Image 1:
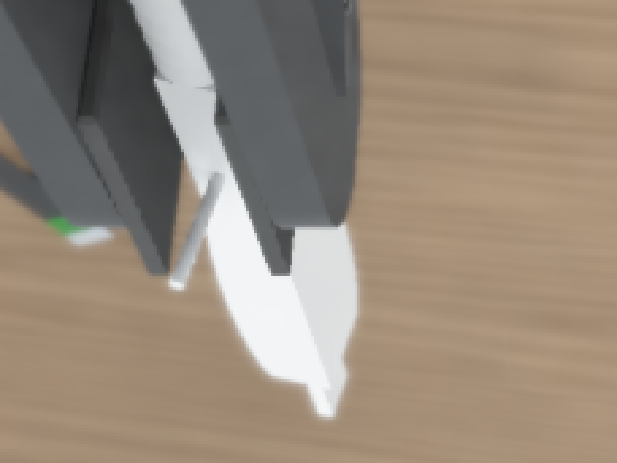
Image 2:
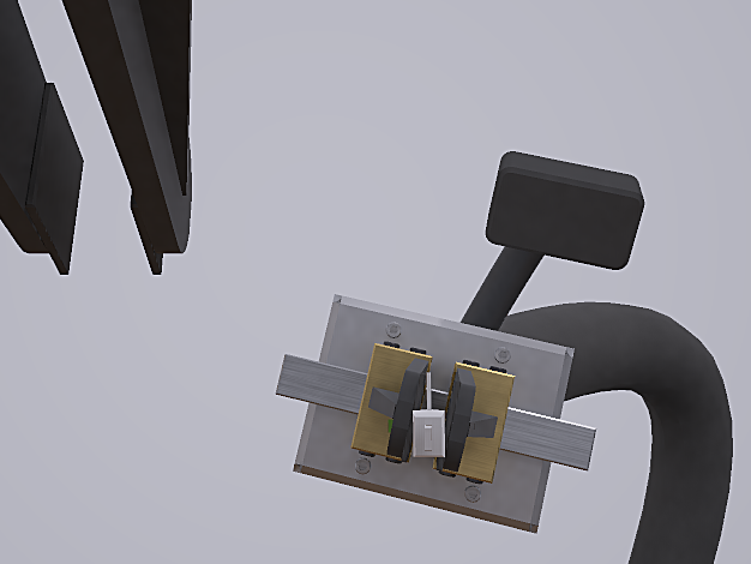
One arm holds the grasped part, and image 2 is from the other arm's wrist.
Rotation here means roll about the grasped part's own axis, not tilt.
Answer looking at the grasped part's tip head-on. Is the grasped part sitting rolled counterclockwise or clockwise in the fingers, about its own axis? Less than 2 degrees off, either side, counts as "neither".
Counterclockwise
